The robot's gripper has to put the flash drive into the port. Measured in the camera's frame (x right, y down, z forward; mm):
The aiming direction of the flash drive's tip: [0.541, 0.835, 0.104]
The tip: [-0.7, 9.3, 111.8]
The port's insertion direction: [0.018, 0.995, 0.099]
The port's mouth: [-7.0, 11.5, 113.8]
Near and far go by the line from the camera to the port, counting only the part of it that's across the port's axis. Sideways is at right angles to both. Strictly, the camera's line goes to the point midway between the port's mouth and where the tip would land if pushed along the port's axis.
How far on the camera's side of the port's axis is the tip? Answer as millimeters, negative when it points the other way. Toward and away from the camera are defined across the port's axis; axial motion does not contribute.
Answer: 2.0
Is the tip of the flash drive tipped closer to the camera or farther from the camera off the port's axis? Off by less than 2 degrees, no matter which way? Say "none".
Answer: none
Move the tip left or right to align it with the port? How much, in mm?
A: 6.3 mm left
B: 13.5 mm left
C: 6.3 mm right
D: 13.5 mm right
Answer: A
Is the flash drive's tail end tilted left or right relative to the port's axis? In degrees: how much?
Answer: 32 degrees left
